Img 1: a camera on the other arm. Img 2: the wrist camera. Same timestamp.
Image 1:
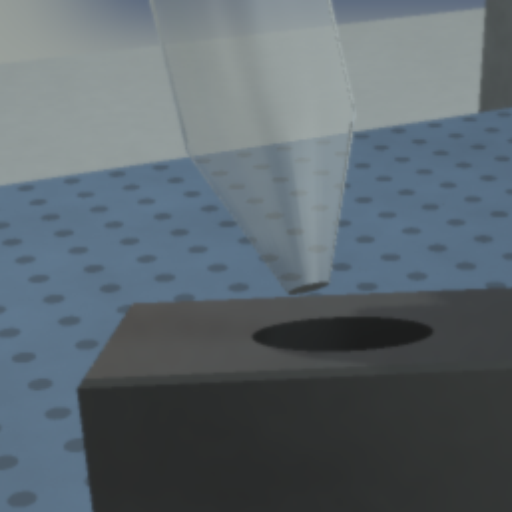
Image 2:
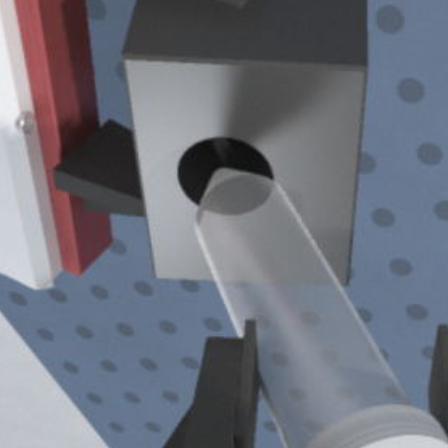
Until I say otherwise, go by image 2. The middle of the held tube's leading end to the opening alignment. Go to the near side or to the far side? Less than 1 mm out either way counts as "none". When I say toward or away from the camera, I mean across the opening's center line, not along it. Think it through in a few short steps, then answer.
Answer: Image 2: tip at (223, 179), opening at (225, 177)
Image 1: tip at (308, 288), opening at (342, 332)
Let g be the gap along the axis, d the offset away from image 2's camera, and s the offset to the right in image 2
s ≈ -0.4 mm
In image 2 it looks 0.3 mm out along the axis: 0.63 g + 0.78 d = 0.3
In image 1 it looks 4.2 mm out along the axis: 0.98 g - 0.02 d + 0.18 s = 4.2
Solving: g = 4.3 mm, d = -3.1 mm
Answer: far side

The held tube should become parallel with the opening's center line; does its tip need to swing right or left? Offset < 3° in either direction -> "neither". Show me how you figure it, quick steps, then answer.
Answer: Tip at (223, 179)
50 mm back along its center line: (308, 348)
If it were straight, that would be at (193, 405)
The difference has a component of 104.0 px right
At about 7.2 px/mm, that's 104.0 / 7.2 = 14.4 mm
Its rear end leans asin(14.4 / 50) = 17° that way, so its tip points left
Answer: right

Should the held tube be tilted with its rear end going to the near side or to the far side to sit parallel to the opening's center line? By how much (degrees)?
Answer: far side, 14°
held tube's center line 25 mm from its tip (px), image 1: (244, 21)
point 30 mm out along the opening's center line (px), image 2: (209, 297)
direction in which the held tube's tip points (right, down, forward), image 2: [-0.31, -0.63, 0.71]
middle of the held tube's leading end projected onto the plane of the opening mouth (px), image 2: (225, 163)
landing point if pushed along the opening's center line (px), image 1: (310, 334)
